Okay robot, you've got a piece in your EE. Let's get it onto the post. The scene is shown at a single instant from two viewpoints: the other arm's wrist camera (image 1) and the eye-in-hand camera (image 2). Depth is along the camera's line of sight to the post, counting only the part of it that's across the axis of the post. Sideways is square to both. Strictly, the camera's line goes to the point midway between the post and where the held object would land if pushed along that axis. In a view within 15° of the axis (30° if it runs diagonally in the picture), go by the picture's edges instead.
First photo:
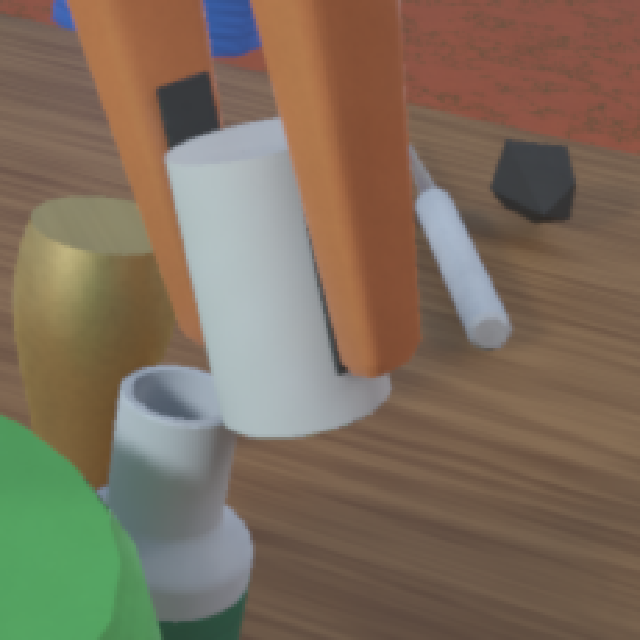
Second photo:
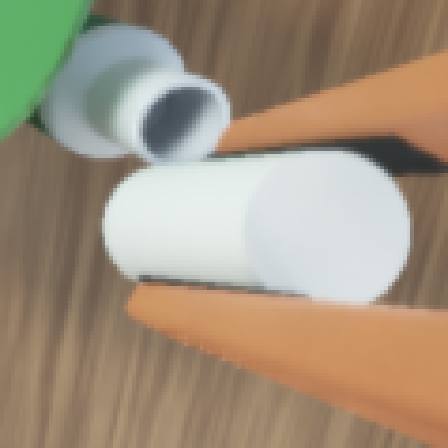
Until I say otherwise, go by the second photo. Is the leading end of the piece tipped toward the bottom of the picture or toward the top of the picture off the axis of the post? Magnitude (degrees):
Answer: Down, 18.7 deg
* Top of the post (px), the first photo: (181, 394)
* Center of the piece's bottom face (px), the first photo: (306, 403)
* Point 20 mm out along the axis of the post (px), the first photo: (206, 223)
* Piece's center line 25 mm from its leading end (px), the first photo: (258, 171)
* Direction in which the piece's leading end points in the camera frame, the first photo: [0.21, 0.96, 0.20]
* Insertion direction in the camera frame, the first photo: [-0.12, 0.93, 0.34]
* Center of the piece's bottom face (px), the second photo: (166, 227)
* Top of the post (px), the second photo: (181, 124)
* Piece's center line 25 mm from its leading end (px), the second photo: (303, 230)
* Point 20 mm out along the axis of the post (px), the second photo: (280, 168)
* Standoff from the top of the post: 4.1 mm
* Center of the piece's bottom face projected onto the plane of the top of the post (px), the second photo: (150, 217)
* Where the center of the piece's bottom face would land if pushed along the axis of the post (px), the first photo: (299, 437)
